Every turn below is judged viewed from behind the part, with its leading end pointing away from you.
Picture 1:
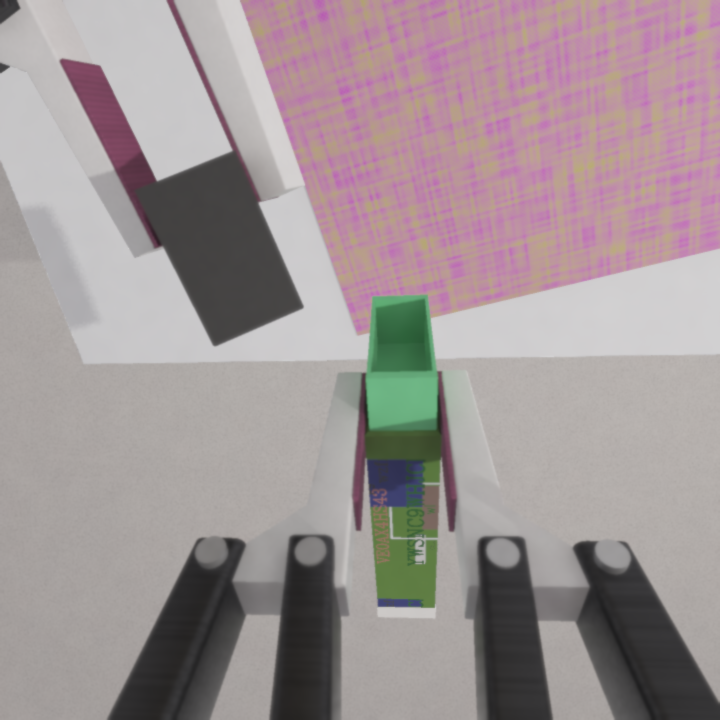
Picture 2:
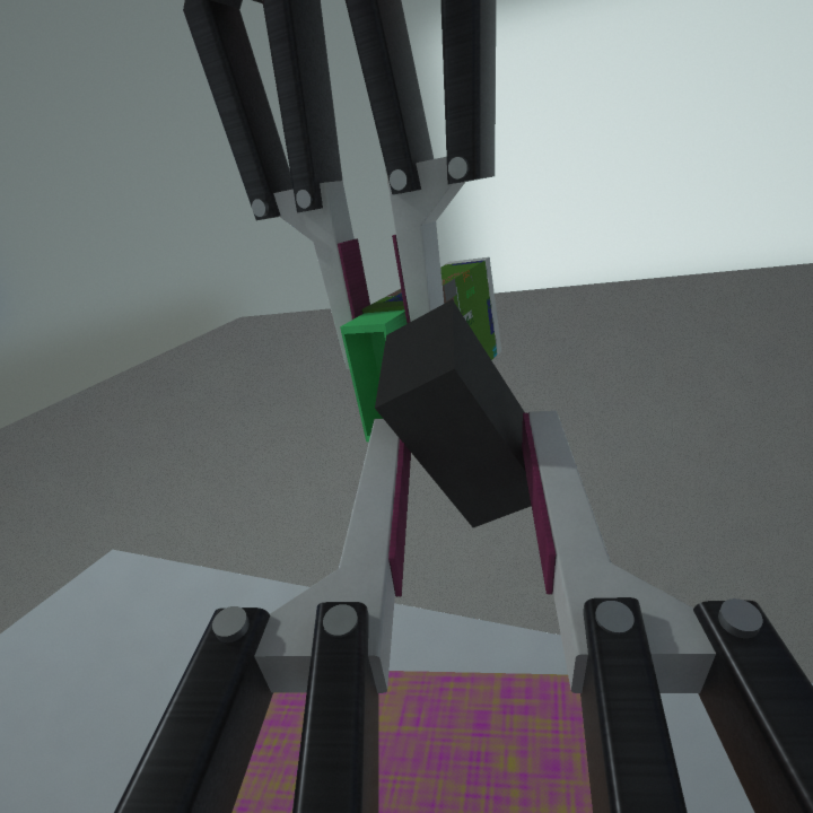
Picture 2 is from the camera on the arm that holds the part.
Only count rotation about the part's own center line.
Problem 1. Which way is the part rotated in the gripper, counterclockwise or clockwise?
Counterclockwise
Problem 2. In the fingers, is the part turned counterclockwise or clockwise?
Counterclockwise
